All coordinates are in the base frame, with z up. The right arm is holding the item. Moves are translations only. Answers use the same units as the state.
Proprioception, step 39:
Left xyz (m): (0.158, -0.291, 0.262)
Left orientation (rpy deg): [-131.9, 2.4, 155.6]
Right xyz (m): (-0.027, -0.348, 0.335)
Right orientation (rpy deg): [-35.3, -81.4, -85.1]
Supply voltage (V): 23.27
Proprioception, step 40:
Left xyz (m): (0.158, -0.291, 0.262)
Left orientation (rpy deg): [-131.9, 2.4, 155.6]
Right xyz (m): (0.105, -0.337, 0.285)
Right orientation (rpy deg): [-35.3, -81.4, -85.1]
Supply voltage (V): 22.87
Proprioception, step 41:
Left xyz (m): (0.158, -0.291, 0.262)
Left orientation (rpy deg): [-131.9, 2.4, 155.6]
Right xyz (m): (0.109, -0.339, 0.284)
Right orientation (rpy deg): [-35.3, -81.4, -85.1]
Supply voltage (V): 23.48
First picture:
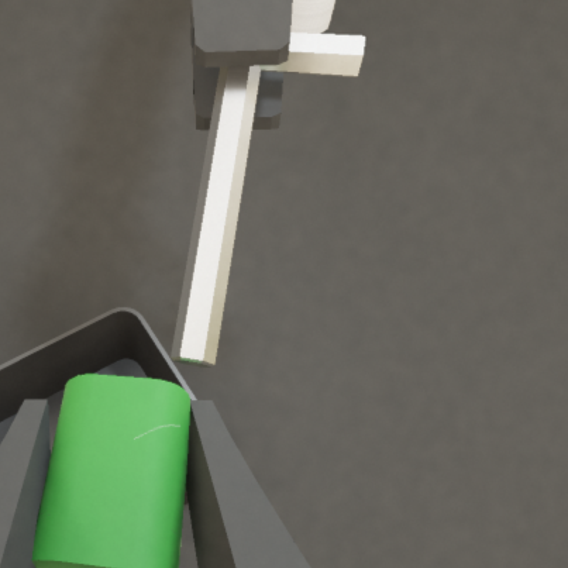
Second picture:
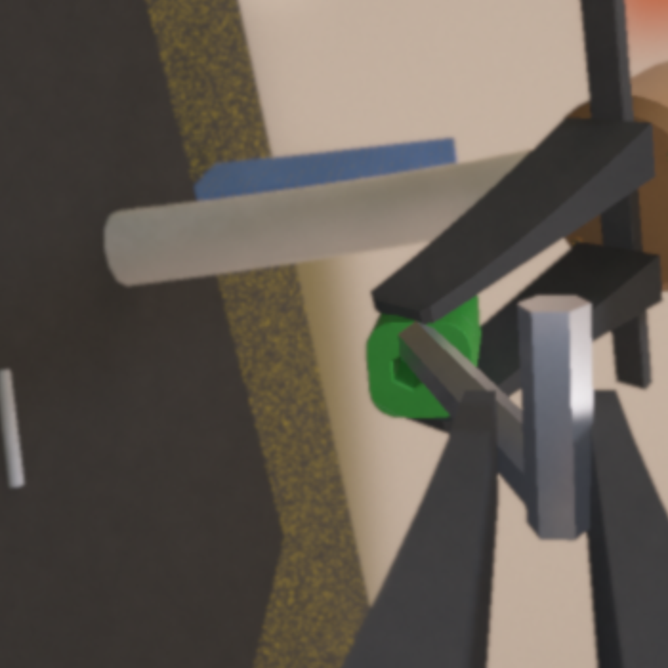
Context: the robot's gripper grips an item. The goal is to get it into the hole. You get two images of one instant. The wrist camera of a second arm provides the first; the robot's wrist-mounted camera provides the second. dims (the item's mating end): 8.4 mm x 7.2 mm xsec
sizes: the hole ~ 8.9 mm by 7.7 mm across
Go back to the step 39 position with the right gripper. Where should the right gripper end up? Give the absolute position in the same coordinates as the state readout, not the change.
(-0.027, -0.348, 0.335)
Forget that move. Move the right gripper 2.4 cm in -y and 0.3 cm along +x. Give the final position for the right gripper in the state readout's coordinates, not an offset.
(0.112, -0.363, 0.284)
